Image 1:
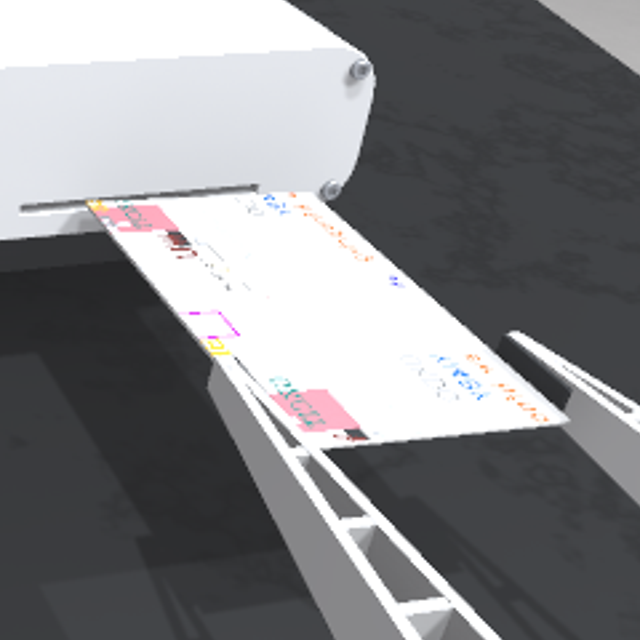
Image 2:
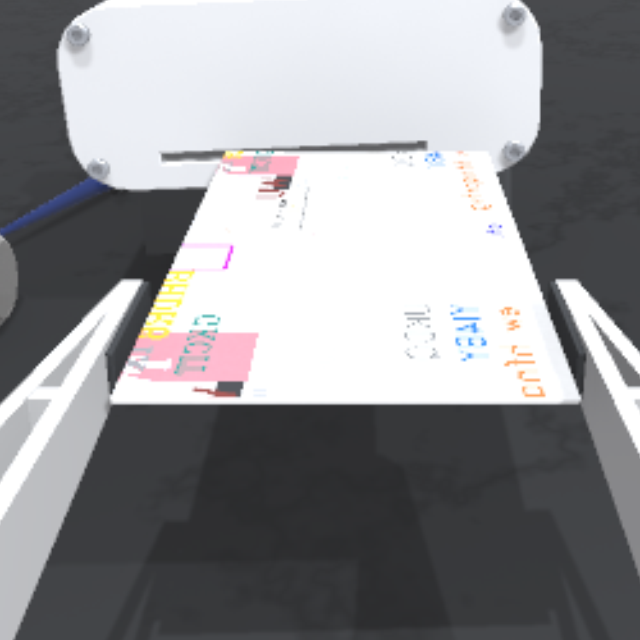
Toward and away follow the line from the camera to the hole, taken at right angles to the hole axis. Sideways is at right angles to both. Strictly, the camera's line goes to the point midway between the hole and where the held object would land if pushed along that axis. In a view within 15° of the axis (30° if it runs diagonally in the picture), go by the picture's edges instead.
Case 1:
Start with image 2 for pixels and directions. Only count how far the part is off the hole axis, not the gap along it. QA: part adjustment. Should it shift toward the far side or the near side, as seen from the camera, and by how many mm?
Far side, 2 mm
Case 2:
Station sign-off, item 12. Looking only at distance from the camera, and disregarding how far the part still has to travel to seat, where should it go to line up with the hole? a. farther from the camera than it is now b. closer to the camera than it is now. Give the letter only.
a
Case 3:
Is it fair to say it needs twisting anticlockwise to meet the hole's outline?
Yes
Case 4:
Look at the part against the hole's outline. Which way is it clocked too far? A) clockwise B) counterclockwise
A
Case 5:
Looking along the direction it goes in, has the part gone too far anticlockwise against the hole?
No
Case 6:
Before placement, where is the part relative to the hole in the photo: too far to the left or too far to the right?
It's too far to the right.
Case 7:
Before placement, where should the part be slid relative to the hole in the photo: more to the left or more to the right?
It should be slid more to the left.
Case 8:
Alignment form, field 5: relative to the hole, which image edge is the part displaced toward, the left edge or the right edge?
Right edge
